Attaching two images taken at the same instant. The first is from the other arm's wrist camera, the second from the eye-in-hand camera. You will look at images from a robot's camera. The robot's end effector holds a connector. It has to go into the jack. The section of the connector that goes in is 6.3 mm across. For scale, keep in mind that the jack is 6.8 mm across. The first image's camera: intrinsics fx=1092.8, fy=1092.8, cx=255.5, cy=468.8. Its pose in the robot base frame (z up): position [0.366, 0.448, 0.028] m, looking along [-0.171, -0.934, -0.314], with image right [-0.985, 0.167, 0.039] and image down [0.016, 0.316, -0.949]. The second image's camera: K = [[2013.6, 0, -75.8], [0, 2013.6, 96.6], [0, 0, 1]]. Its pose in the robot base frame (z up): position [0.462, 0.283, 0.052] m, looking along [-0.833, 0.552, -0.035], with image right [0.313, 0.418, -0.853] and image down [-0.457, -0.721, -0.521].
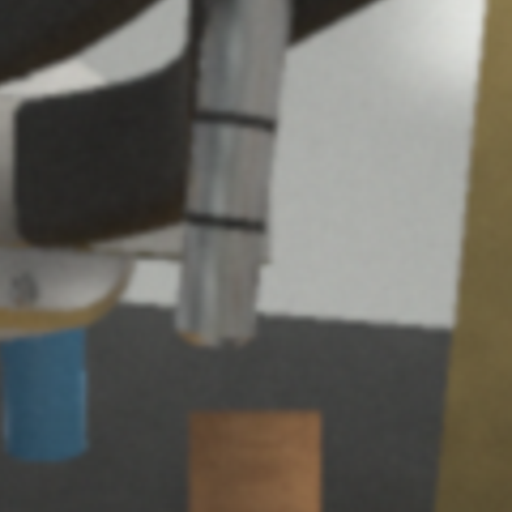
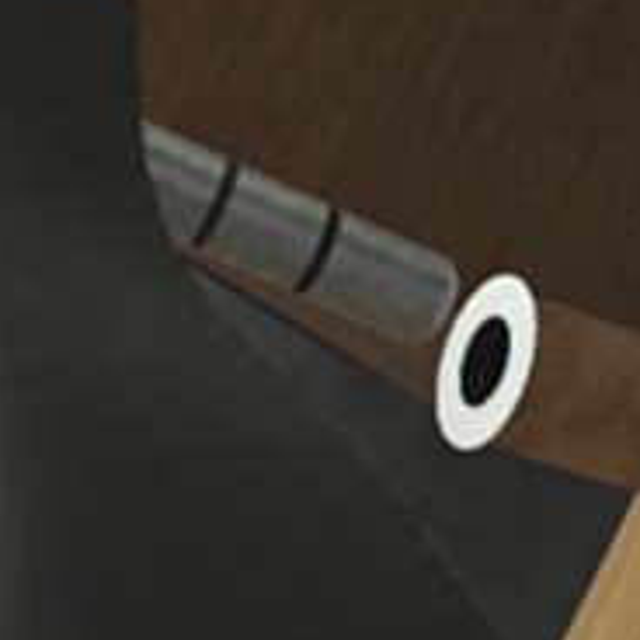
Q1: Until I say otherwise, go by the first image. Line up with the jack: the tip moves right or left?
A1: right

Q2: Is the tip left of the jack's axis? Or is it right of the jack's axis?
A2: left

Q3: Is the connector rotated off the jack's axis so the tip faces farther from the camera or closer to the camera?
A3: farther

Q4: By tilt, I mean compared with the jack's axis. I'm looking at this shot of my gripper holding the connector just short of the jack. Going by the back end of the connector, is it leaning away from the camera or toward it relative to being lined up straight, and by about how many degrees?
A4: Toward the camera, 9°

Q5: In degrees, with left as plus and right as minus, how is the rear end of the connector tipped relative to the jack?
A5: -7°

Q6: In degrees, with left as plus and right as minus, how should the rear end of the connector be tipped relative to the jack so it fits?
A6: +7°

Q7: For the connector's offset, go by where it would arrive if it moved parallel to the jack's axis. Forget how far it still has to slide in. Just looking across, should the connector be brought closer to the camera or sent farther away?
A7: farther away

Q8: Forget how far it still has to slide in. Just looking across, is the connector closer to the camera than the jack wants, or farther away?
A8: closer
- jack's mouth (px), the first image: (254, 411)
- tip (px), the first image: (212, 343)
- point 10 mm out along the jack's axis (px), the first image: (253, 288)
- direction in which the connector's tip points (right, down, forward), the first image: [-0.12, 0.97, 0.22]
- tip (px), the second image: (441, 307)
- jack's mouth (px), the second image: (485, 361)
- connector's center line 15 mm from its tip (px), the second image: (238, 215)
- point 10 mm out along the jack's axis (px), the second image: (355, 318)
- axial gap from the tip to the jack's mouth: 6 mm
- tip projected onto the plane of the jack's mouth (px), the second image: (513, 331)
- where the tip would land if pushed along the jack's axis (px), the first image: (213, 412)

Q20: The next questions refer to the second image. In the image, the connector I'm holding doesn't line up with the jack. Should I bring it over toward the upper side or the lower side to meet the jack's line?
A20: lower

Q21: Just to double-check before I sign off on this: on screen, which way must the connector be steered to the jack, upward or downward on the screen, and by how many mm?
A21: Downward, 3 mm
